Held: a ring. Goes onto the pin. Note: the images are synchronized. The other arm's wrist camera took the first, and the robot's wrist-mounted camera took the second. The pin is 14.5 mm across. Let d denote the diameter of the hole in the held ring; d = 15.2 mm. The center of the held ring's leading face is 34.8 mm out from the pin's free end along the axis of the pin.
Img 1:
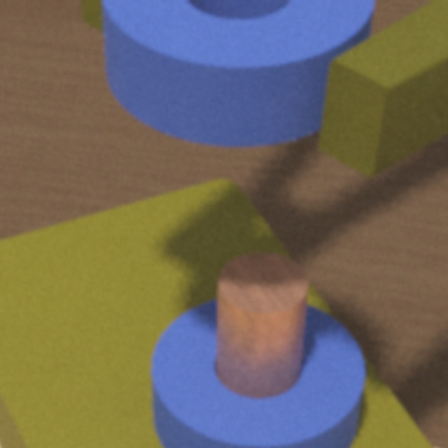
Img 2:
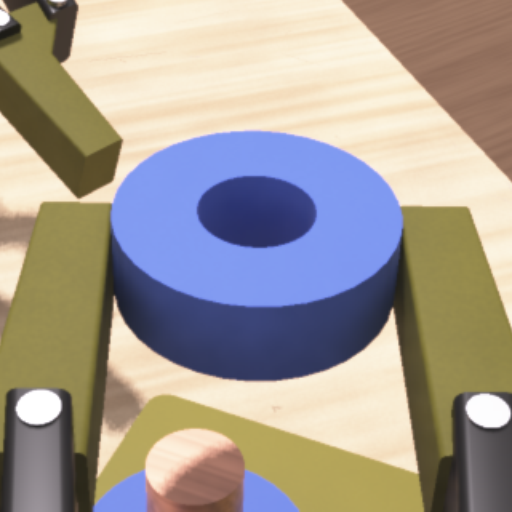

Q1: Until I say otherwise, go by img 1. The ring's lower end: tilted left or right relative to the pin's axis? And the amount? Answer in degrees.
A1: 0 degrees

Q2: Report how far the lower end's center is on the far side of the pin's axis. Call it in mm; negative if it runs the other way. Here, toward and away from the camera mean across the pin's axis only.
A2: 5.0

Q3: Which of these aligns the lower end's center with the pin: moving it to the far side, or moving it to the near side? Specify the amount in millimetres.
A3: Near side, 5.0 mm

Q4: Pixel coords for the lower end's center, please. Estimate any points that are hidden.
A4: (235, 68)

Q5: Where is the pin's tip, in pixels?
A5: (263, 282)

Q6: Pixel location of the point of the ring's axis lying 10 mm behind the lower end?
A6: (237, 2)

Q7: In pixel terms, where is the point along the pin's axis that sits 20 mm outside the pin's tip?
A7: (269, 179)

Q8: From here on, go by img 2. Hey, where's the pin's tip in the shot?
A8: (195, 465)

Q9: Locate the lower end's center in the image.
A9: (254, 284)

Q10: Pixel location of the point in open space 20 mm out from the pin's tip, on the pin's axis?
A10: (195, 364)

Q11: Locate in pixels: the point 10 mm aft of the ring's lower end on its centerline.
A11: (256, 223)

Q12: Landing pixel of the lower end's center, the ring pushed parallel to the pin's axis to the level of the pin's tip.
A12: (247, 467)

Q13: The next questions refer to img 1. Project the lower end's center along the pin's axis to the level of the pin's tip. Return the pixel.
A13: (229, 260)
